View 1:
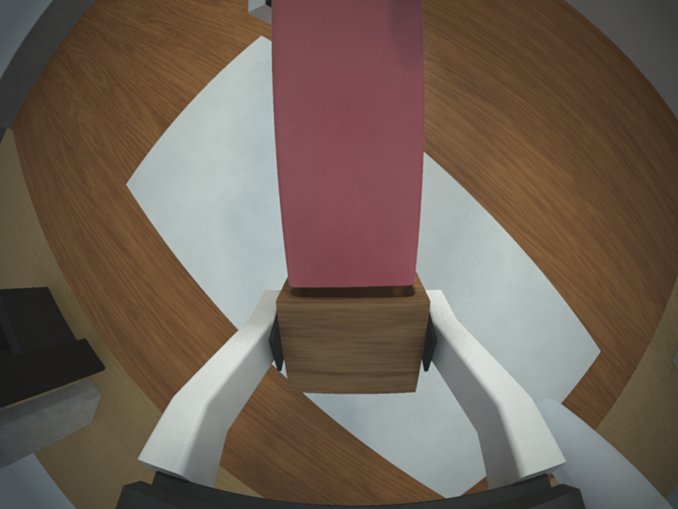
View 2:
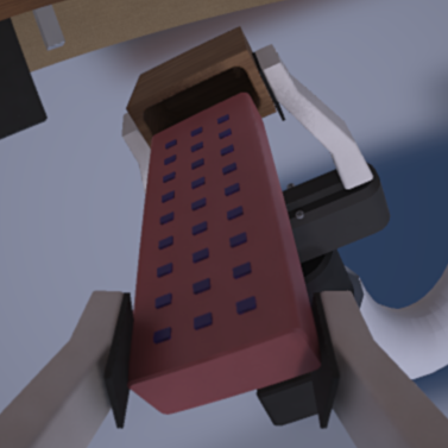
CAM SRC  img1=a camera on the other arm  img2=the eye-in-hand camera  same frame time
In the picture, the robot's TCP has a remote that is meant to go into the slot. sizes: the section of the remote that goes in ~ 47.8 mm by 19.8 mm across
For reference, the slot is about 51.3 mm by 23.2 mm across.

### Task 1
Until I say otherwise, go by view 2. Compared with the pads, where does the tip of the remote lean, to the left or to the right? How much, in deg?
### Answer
3° left

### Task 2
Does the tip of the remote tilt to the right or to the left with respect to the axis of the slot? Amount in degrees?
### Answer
2° left

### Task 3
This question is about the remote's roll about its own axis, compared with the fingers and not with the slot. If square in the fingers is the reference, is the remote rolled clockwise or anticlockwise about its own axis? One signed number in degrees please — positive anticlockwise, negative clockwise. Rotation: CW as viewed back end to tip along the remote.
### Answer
27

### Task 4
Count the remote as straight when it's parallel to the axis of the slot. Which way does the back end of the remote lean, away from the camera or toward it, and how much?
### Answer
Away from the camera, 5 degrees.

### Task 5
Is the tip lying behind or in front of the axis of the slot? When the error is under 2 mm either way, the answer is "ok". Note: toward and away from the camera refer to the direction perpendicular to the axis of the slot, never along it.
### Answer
behind

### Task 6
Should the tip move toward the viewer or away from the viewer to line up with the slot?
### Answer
toward
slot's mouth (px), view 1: [353, 284]
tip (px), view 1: [351, 275]
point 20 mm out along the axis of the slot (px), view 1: [353, 239]
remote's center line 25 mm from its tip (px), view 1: [350, 214]
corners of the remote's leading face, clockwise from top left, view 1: [297, 265], [405, 263], [413, 285], [289, 287]
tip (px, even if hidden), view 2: [207, 130]
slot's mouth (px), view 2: [201, 109]
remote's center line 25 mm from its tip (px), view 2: [209, 160]
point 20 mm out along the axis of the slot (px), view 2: [200, 127]
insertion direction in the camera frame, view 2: [-0.03, -0.56, 0.83]
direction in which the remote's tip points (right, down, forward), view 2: [-0.06, -0.62, 0.78]
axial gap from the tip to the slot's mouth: 8 mm
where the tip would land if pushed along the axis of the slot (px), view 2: [207, 123]
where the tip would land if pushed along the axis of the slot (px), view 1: [351, 292]
